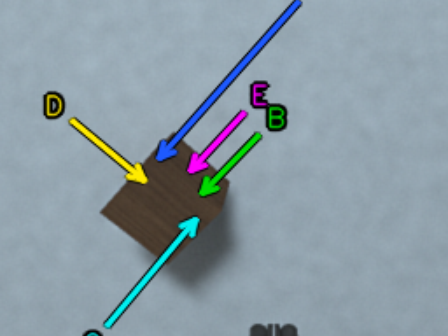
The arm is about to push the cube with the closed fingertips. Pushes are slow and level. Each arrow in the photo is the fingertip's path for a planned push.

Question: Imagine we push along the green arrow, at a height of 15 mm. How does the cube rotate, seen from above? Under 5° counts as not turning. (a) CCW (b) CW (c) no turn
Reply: b
